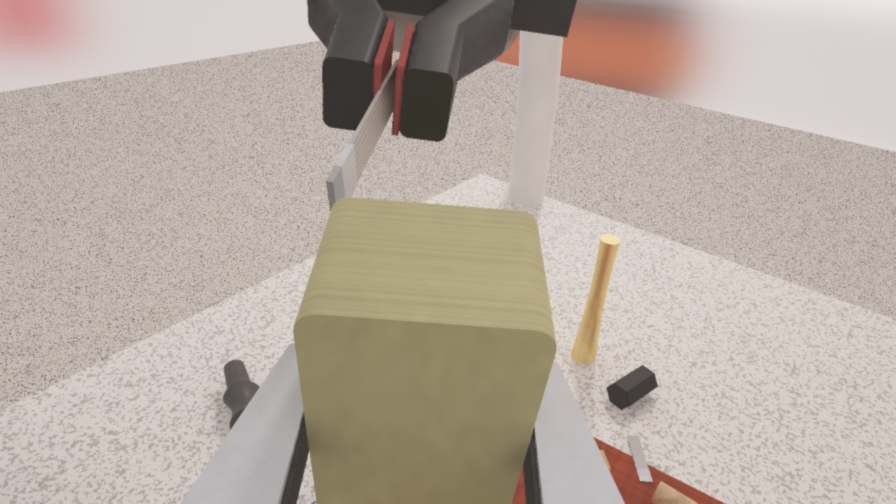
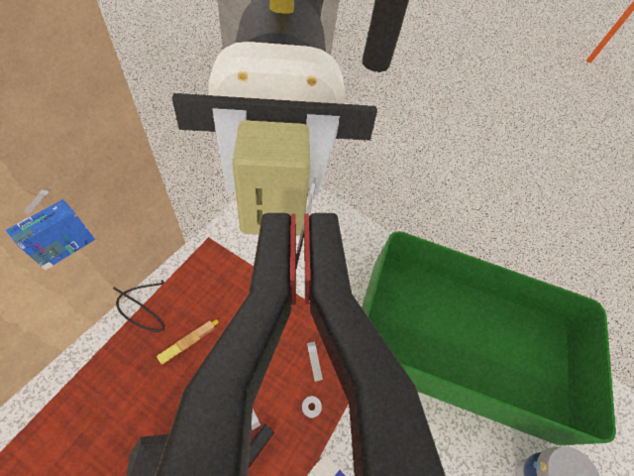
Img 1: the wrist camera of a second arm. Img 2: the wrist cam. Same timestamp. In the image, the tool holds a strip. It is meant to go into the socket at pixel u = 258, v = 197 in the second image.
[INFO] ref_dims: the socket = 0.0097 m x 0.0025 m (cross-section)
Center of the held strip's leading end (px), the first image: (332, 202)
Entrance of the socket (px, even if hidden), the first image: (460, 293)
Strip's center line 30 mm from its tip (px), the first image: (385, 102)
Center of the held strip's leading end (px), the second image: (313, 186)
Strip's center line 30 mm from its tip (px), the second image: (301, 239)
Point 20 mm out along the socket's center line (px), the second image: (255, 235)
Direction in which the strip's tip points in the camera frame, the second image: [0.13, -0.68, 0.72]
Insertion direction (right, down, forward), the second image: [-0.03, -0.78, 0.62]
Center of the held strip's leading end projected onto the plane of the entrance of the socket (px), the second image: (313, 176)
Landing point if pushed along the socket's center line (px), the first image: (325, 223)
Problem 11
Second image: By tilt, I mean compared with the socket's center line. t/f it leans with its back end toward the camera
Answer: true
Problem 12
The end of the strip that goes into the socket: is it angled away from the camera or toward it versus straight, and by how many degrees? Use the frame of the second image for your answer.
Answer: Away from the camera, 8°
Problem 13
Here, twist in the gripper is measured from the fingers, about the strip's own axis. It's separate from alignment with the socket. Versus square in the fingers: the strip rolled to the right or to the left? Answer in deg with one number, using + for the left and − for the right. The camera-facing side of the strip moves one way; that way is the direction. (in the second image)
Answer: -5
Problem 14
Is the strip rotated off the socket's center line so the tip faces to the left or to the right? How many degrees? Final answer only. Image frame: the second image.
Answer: Right, 10°
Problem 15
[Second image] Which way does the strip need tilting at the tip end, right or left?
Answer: Left
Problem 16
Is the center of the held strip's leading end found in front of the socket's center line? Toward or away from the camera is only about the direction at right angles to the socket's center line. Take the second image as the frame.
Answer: Yes
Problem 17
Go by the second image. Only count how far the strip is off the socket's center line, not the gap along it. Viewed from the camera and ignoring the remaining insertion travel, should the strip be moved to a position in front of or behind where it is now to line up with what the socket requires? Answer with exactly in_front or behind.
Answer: behind
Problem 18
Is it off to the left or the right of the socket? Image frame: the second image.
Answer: right
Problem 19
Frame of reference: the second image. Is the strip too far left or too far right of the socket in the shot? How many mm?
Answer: Right, 21.5 mm
